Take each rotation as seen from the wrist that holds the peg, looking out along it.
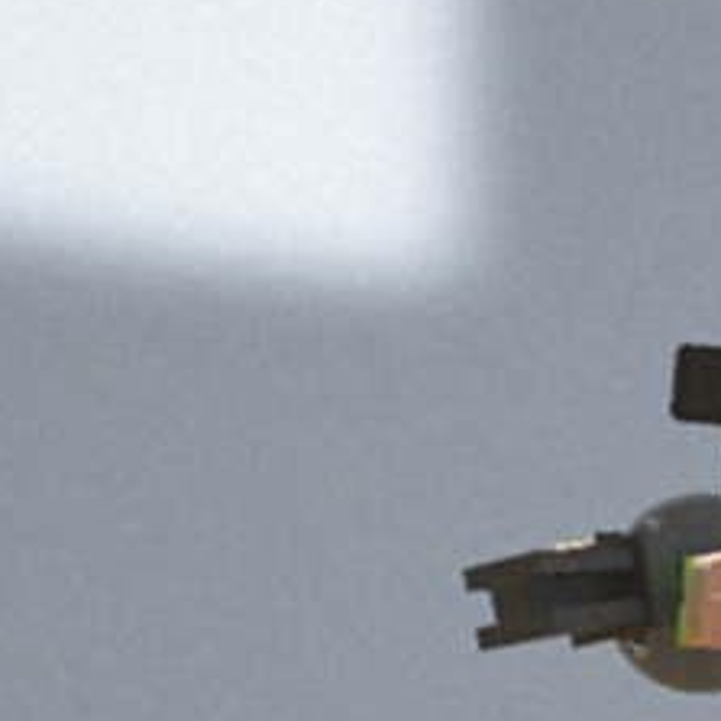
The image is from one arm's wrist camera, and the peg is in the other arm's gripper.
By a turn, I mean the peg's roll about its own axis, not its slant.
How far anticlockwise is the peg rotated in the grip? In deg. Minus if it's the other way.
-19
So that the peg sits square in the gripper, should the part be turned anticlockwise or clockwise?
anticlockwise
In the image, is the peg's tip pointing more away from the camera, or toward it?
toward
